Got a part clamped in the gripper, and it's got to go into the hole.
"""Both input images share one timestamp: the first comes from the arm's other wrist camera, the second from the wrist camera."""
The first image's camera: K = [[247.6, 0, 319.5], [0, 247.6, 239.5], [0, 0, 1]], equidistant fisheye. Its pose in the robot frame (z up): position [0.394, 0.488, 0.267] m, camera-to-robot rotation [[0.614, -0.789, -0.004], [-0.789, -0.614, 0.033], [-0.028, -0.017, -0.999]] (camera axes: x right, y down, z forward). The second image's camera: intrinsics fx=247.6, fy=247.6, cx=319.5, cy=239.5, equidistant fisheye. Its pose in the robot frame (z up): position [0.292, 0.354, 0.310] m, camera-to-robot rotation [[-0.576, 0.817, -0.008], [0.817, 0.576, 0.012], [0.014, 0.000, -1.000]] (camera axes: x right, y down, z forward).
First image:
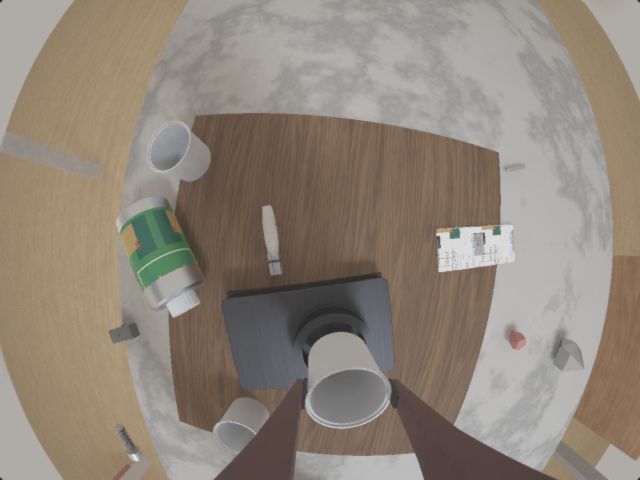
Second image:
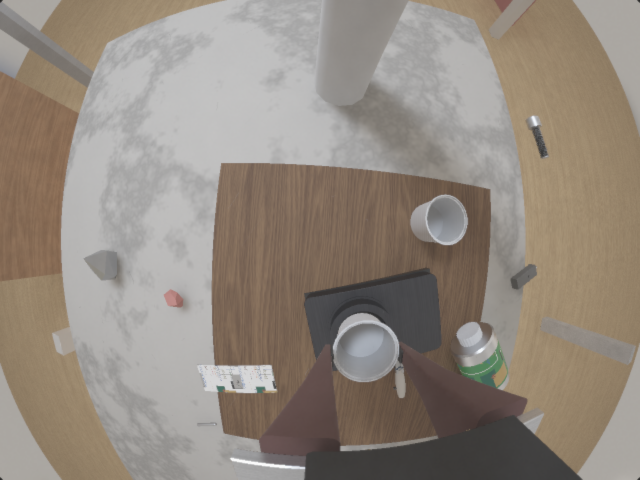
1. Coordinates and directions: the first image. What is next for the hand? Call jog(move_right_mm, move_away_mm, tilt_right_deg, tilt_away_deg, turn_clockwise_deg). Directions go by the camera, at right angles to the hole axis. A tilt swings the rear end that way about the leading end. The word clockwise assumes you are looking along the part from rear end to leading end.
jog(-1.4, -2.2, 1, -8, 0)
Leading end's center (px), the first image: (338, 357)
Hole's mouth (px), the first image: (335, 352)
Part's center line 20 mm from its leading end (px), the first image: (342, 374)
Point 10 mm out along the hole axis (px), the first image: (336, 358)
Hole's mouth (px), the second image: (362, 335)
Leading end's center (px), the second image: (361, 335)
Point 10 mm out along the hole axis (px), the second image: (364, 339)
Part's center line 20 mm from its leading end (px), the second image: (363, 342)
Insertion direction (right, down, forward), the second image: [0.06, -0.01, 1.00]
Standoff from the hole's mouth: 5.4 mm
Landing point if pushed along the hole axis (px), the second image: (360, 333)
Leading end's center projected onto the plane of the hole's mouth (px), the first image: (337, 354)

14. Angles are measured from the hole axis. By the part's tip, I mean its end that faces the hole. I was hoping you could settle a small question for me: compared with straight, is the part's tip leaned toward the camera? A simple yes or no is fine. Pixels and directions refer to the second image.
No

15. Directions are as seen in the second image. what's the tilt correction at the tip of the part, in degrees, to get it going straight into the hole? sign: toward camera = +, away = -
+8°
